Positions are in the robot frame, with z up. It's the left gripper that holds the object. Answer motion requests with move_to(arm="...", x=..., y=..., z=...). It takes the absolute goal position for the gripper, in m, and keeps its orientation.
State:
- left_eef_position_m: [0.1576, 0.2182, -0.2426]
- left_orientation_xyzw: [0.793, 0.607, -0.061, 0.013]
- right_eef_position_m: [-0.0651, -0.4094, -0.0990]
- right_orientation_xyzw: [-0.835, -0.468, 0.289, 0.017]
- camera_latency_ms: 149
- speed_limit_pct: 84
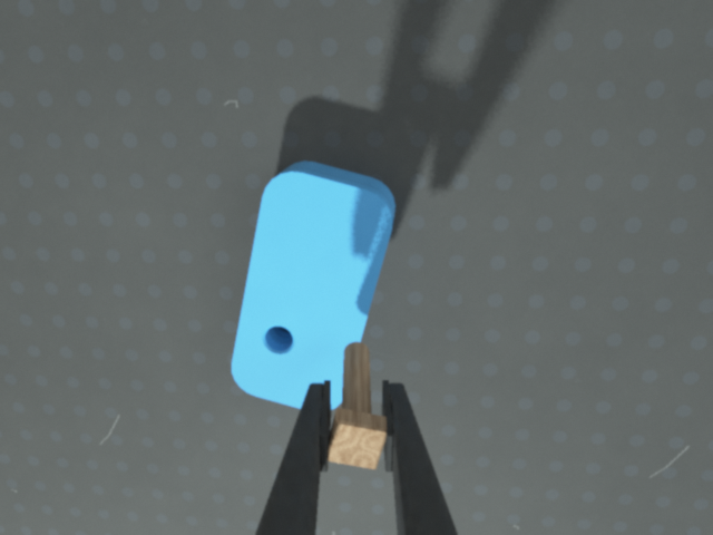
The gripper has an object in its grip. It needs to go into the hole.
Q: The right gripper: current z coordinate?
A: -0.0990
